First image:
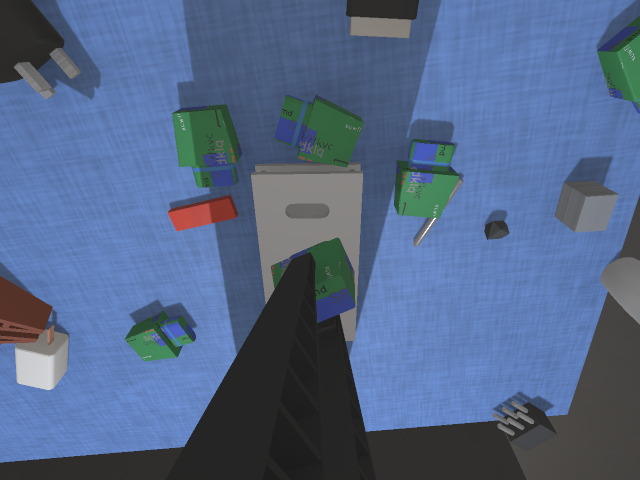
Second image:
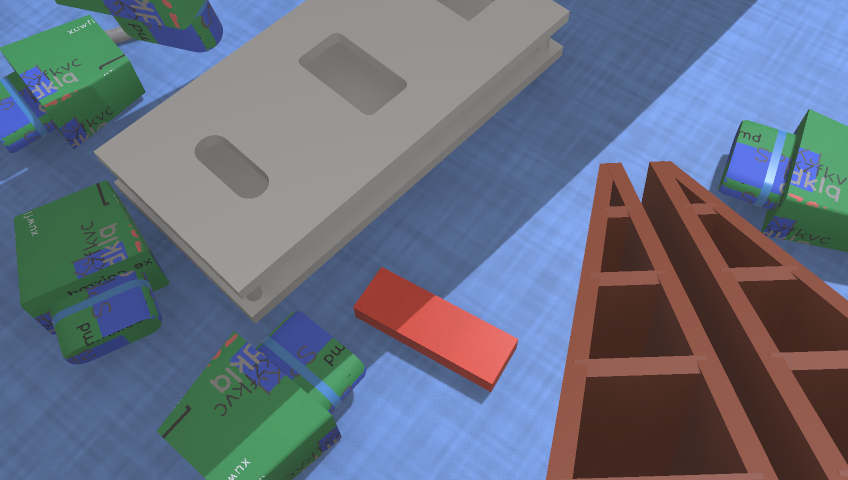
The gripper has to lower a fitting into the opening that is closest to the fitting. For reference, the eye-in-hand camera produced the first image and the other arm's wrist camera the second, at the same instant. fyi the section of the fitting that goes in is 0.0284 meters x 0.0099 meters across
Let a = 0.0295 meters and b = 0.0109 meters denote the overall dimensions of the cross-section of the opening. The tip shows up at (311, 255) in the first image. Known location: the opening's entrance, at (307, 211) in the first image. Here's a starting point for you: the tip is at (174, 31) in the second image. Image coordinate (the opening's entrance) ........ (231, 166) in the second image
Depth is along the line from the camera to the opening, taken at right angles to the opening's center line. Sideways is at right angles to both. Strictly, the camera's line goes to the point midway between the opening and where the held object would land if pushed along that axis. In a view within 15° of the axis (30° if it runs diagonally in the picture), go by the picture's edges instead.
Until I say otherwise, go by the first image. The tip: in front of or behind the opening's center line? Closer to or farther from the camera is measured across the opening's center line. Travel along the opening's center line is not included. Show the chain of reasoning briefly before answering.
The first image: tip at (311, 255), opening at (307, 211)
The second image: tip at (174, 31), opening at (231, 166)
Let g be the gap along the axis, d the offset away from the first image's camera, and s the offset to the right in the first image
s ≈ 3.7 mm
In the first image it looks 23.6 mm out along the axis: 0.43 g + 0.9 d - 0.02 s = 23.6
In the second image it looks 35.7 mm out along the axis: 0.62 g + 0.23 d + 0.75 s = 35.7
Solving: g = 52.7 mm, d = 1.1 mm
=> Behind

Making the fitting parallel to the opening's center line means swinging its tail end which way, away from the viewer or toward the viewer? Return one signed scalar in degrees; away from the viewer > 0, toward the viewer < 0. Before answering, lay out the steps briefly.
If it were straight, the fitting would be seen about 32° from end-on
It's seen about 25° from end-on
Its tail end leans 32 - 25 = 7° toward the viewer, so its tip points away from the viewer
=> 7

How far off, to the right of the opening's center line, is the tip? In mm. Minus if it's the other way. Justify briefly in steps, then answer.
Tip at (311, 255), opening at (307, 211)
Gap along the axis ≈ 52.8 mm
Pushed straight in, it lands at (312, 212)
Its miss has a component of 5.6 px to the right
Scale that way ≈ 1.5 px/mm
Offset = 5.6 / 1.5 = 3.7 mm
=> 3.7

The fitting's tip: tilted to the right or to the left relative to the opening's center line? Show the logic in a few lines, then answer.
Tip at (311, 255)
30 mm back along its center line: (314, 282)
If it were straight, that would be at (310, 289)
The difference has a component of 3.6 px to the right
At about 2.14 px/mm, that's 3.6 / 2.14 = 1.7 mm
Its tail end leans asin(1.7 / 30) = 3° that way, so its tip points to the left
=> Left

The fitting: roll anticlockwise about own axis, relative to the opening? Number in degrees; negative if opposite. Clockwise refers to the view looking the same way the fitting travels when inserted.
23
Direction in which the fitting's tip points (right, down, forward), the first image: [-0.07, -0.39, 0.92]
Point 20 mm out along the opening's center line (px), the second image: (214, 125)
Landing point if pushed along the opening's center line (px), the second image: (227, 156)

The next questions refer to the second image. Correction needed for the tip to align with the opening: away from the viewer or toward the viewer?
Toward

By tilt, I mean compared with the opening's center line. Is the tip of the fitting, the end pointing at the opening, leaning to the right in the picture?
Yes

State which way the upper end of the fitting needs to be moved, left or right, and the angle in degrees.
Right, 8 degrees
